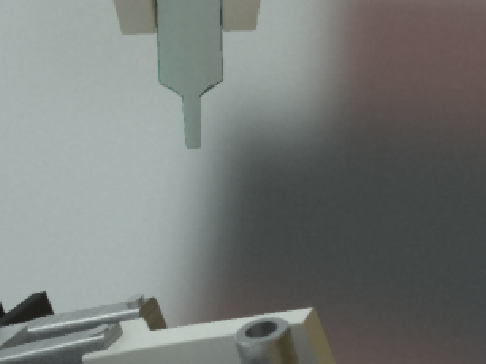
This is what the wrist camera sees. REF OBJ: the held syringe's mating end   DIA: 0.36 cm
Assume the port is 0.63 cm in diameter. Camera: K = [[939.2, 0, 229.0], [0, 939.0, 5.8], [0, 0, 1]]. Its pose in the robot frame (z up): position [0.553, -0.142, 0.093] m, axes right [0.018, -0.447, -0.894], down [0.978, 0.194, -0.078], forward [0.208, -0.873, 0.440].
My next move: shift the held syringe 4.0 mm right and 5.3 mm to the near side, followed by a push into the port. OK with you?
Not yet. Tilt the held syringe's tail end 11.5 degrees left and 5.3 degrees to the far side, pivoting on its tip. Then make that move, and slide it straight in.
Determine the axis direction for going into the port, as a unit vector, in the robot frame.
[0.97, 0.00, -0.24]
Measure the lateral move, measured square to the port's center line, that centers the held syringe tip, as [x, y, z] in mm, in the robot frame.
[-1.5, 2.4, -6.1]
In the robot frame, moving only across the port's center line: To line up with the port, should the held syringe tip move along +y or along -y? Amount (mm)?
2.4 mm +y
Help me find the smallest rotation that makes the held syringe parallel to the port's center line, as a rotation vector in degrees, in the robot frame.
[0, 13, -2]
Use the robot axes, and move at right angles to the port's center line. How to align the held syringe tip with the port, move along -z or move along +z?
-z
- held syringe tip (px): (193, 146)
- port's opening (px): (261, 329)
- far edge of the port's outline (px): (259, 322)
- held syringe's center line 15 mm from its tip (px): (190, 68)
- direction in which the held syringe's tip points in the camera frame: [0.03, 0.99, 0.17]
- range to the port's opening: 18.4 cm
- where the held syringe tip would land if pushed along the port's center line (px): (237, 323)
